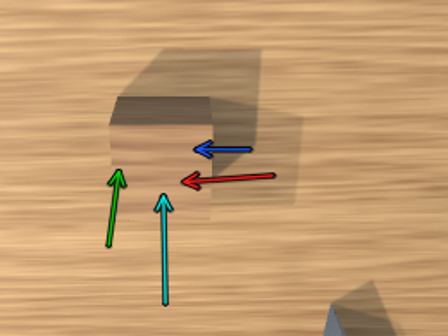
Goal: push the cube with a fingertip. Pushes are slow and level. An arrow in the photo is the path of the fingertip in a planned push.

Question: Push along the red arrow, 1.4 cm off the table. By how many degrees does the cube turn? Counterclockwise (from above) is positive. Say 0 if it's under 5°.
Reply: -32
